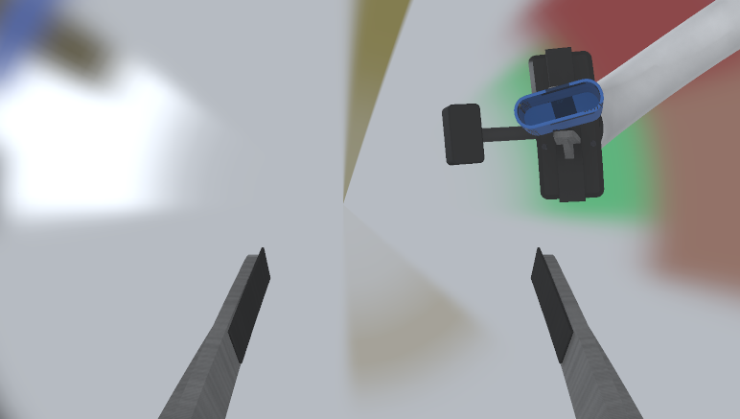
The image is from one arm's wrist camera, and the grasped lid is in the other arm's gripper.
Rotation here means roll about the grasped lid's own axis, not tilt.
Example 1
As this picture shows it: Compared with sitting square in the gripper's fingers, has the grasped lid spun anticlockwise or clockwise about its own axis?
Anticlockwise
